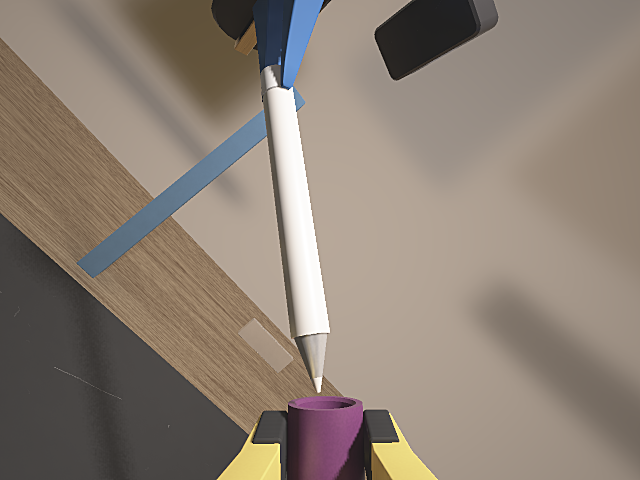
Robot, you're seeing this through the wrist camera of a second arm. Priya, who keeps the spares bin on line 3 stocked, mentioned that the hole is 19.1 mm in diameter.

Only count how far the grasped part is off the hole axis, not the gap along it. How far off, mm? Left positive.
2.3 mm

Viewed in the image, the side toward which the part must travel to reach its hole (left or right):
Right

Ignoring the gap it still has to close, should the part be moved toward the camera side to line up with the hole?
No

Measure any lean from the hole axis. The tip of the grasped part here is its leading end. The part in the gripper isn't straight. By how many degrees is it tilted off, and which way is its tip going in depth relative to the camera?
5°, tip toward the camera

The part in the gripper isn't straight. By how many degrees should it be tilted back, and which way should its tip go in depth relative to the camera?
5°, tip away from the camera

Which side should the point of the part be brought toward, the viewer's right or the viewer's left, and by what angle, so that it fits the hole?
The viewer's left, 8°
